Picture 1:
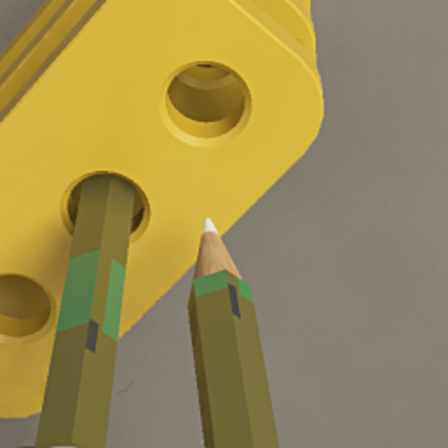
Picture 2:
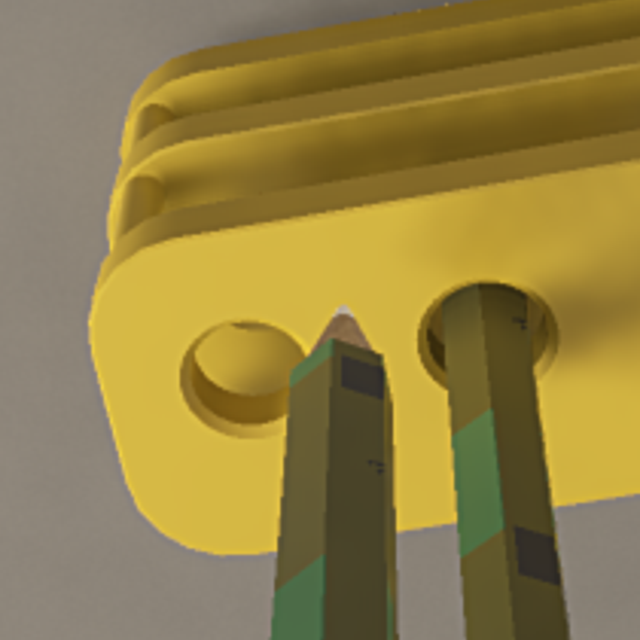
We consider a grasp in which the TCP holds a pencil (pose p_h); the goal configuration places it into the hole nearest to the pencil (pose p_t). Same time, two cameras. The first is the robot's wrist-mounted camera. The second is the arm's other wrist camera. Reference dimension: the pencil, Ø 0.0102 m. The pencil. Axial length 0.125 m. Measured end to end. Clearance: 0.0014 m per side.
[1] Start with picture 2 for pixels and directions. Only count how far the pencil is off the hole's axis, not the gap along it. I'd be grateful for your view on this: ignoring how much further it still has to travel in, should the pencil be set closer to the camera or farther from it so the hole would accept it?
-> farther
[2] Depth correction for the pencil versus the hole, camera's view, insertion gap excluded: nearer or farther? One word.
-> farther
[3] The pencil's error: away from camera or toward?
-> Toward the camera.
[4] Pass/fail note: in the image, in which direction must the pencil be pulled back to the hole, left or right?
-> Left
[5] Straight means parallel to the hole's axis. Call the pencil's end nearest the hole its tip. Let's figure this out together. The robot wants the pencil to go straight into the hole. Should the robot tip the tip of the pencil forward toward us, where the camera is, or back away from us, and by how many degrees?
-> Forward toward us, 8 degrees.
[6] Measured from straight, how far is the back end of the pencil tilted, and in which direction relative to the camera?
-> 8°, toward the camera
